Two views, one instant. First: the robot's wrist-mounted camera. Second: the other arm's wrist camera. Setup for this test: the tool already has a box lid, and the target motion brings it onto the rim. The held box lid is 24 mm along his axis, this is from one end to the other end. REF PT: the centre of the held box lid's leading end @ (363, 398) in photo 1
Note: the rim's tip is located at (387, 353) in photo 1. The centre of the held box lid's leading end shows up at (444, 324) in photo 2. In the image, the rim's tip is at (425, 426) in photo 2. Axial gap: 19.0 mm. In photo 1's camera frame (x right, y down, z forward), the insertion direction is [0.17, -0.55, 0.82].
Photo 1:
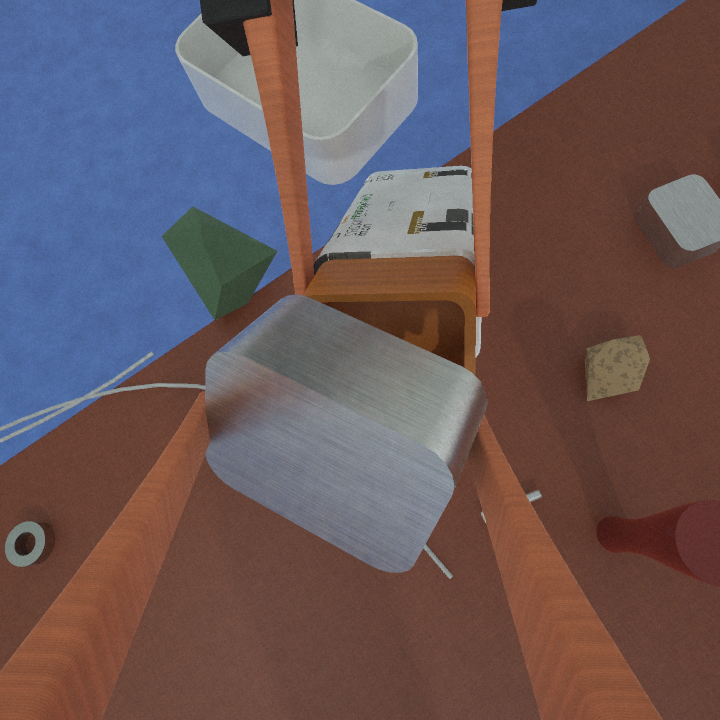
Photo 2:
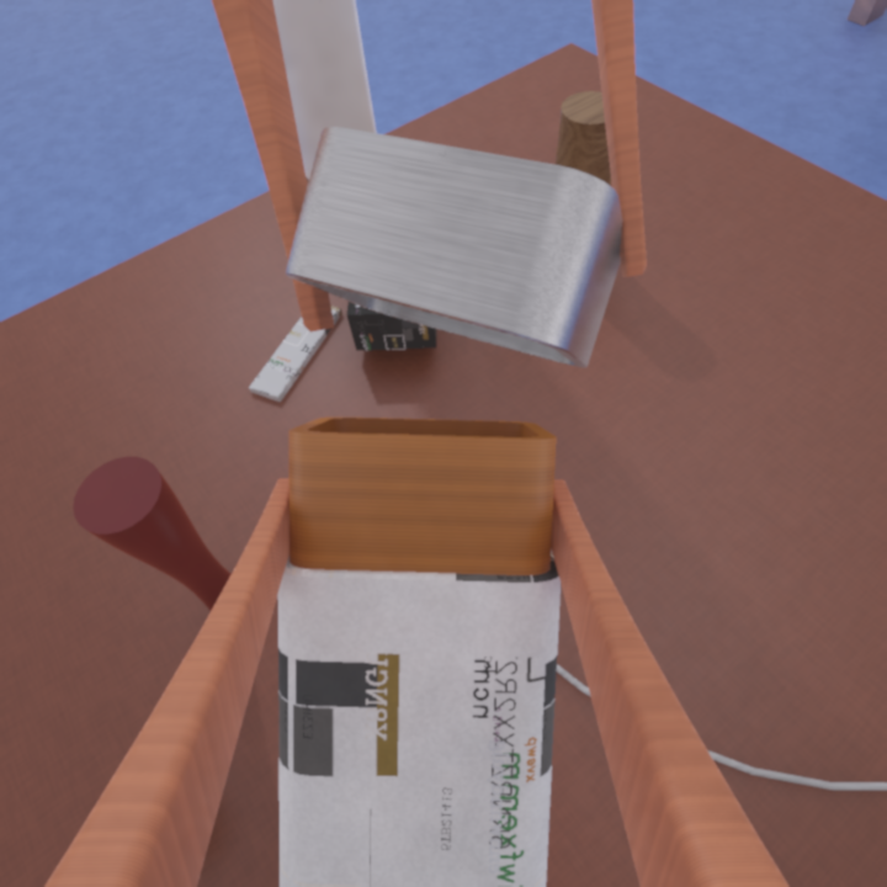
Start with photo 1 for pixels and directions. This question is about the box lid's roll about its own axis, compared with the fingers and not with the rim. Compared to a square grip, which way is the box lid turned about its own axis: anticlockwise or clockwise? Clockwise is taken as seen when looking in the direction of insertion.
clockwise

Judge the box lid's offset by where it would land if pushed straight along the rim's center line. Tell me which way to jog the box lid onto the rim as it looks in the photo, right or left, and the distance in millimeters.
Right, 2.9 millimeters

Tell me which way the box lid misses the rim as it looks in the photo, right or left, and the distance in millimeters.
Left, 2.9 millimeters

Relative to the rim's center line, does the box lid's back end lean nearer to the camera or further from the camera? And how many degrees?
further, 4°

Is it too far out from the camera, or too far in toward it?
Too far out from the camera, 1.2 mm.

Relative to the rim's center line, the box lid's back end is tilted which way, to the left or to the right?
left

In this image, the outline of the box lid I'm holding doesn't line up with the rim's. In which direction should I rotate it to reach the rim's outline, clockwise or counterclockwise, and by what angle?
Counterclockwise, 19°.

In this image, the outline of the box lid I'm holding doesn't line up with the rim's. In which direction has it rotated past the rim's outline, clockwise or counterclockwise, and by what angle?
Clockwise, 19°.
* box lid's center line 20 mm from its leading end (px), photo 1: (322, 455)
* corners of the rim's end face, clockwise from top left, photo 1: (293, 295), (476, 291), (474, 408), (314, 404)
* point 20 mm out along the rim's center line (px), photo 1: (375, 400)
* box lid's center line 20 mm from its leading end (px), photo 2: (475, 217)
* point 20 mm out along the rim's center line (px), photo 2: (427, 318)
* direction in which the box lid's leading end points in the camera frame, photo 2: [-0.28, 0.95, 0.12]
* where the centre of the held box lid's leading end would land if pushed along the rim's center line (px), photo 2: (442, 426)
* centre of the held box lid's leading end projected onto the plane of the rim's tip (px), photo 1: (375, 354)
